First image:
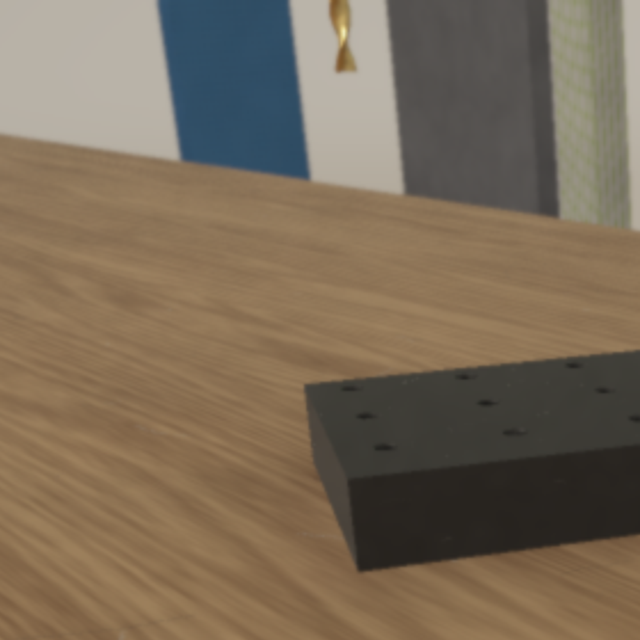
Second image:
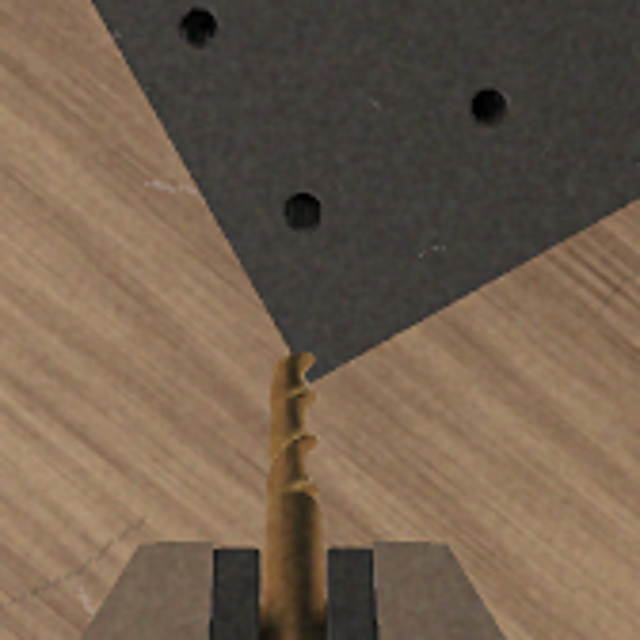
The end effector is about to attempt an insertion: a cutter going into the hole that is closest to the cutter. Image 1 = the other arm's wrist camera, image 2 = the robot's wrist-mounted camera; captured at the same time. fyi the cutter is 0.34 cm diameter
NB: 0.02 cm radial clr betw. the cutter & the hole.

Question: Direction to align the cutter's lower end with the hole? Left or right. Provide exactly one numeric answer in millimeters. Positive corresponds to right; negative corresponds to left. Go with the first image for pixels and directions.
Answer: 0
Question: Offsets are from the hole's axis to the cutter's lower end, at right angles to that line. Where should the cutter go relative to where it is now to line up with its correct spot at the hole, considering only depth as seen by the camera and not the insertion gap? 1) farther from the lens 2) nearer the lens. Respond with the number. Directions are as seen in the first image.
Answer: 2
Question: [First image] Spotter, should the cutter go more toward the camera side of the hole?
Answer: Yes
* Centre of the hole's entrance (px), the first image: [385, 447]
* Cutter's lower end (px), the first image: [346, 72]
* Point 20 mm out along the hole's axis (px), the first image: [373, 329]
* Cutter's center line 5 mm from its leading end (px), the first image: [342, 37]
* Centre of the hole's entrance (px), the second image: [304, 211]
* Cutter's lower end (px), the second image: [293, 364]
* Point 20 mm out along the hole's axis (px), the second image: [305, 261]
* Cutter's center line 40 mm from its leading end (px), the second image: [293, 604]
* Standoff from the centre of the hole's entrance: 60 mm
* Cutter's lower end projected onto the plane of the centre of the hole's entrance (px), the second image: [293, 184]
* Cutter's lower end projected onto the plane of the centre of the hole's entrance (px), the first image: [386, 442]
